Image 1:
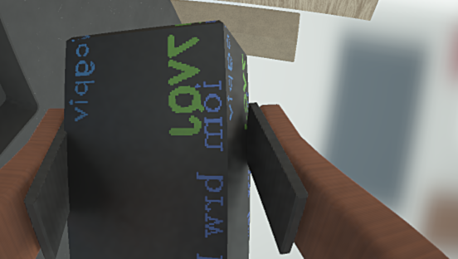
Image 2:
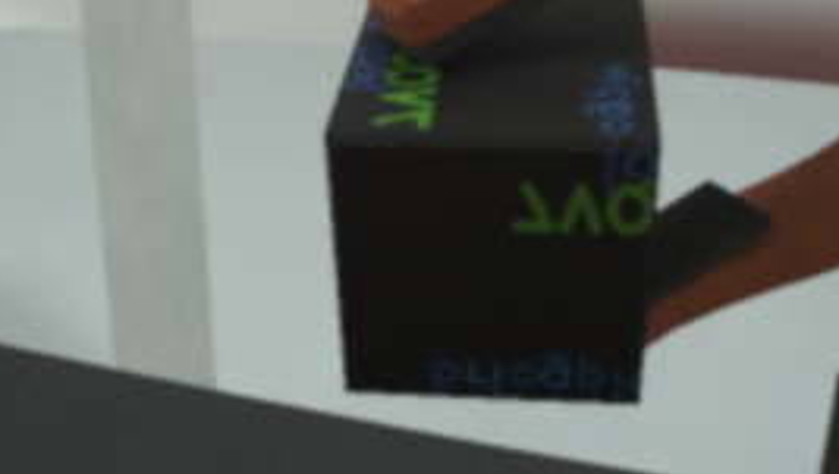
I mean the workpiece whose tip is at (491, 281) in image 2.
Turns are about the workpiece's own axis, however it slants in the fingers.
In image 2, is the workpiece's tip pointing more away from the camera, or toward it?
Toward
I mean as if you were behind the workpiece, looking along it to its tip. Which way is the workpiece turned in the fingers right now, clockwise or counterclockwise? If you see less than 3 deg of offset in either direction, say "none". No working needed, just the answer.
Counterclockwise
